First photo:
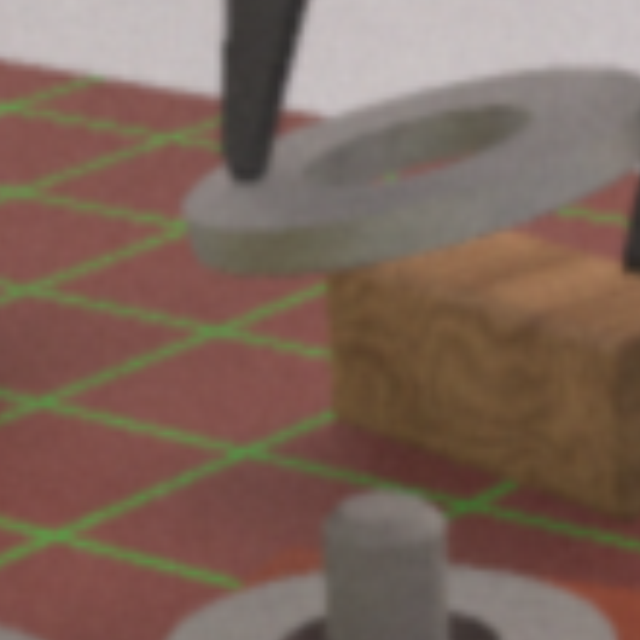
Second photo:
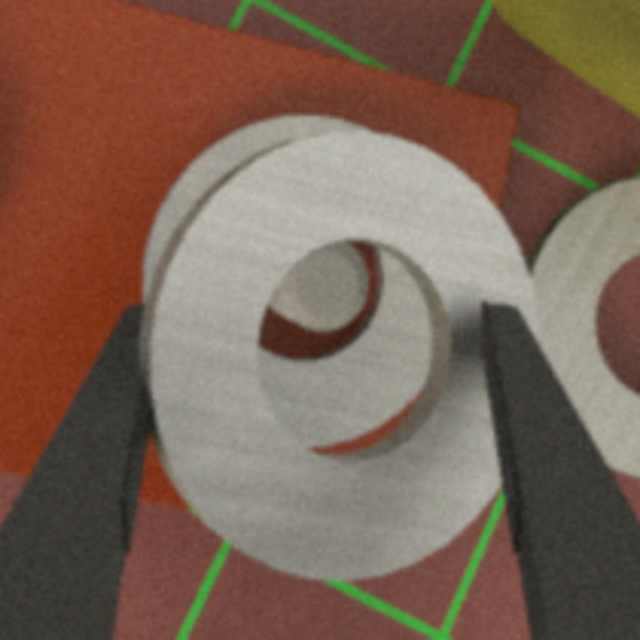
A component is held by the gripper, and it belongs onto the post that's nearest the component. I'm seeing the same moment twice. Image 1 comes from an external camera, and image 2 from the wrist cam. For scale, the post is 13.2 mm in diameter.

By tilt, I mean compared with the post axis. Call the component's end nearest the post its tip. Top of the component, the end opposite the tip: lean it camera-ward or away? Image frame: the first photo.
Camera-ward

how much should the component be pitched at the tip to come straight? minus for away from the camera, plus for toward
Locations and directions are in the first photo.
-2°

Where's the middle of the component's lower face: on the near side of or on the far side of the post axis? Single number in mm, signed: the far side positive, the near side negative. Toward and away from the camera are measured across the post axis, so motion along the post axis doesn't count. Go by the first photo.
3.9

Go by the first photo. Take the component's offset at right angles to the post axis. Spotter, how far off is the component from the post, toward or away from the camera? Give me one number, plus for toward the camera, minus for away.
-3.9 mm

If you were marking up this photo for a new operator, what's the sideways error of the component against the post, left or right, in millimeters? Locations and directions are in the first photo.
Right, 5.9 mm

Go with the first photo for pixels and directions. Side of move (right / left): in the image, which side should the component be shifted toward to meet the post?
Left

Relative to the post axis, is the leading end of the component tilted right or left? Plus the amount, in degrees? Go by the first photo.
Right, 12°

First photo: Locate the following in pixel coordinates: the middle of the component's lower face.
(426, 192)

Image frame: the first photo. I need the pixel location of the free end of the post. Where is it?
(382, 506)

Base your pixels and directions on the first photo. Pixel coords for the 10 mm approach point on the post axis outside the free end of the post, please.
(378, 414)

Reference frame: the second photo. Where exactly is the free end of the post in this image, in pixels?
(326, 283)

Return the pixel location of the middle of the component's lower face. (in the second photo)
(339, 344)

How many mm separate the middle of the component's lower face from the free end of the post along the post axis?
31.8 mm

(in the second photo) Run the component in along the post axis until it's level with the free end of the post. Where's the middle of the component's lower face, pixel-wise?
(292, 321)

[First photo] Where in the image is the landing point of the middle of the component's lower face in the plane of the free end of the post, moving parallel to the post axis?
(437, 492)

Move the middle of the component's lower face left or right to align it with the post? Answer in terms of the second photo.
Right
